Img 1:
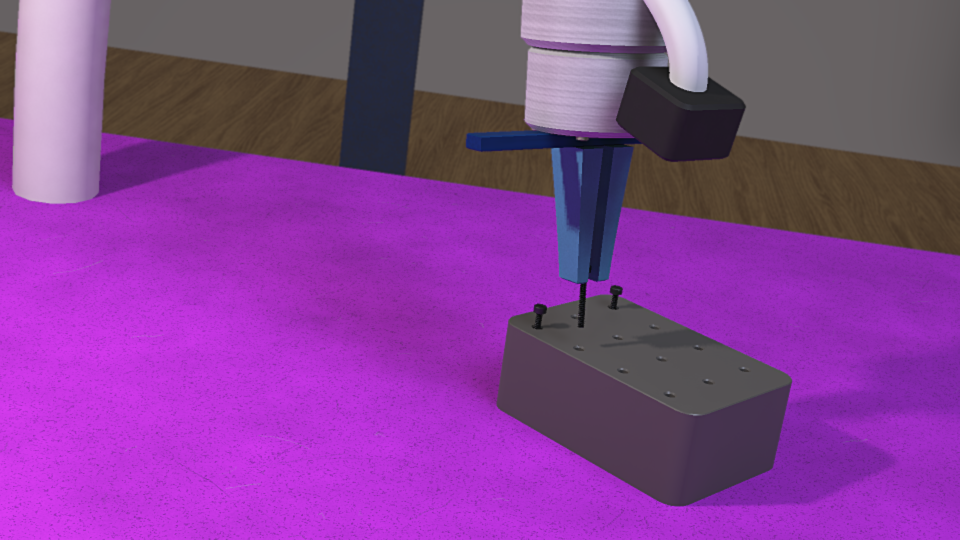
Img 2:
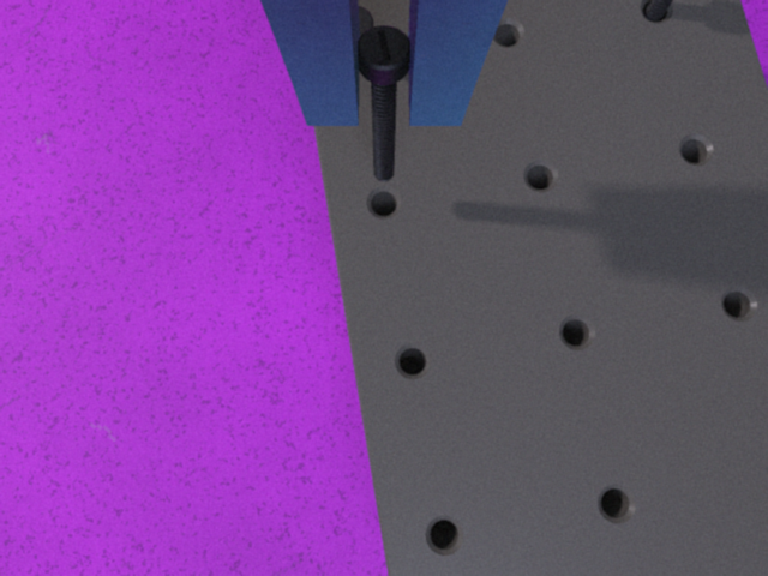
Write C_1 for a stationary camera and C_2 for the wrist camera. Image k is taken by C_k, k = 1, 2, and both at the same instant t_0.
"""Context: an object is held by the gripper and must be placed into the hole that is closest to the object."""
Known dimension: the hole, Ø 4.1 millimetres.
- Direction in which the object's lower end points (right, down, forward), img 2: [0.00, 0.33, 0.94]
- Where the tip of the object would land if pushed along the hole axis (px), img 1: (577, 347)
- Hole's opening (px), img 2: (383, 202)
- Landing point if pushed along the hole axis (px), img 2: (384, 194)

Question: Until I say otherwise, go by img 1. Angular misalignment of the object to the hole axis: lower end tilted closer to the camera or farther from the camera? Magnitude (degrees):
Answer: 7° closer

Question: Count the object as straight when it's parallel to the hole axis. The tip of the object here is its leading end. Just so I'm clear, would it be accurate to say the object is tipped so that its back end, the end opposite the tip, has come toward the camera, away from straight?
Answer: No
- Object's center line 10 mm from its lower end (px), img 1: (582, 303)
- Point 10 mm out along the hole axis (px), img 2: (383, 180)
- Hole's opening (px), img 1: (579, 348)

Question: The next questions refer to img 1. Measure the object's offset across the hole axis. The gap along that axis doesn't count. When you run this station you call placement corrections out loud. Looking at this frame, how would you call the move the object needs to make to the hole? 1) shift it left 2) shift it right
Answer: 2
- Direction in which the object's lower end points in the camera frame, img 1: [-0.04, 0.97, 0.22]
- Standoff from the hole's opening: 9.1 mm

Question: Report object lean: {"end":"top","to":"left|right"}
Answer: {"end":"top","to":"left"}

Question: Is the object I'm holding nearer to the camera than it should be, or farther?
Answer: It's farther than it should be.
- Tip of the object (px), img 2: (384, 173)
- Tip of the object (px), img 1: (580, 327)
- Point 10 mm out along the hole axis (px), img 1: (582, 326)
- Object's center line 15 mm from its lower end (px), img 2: (384, 110)
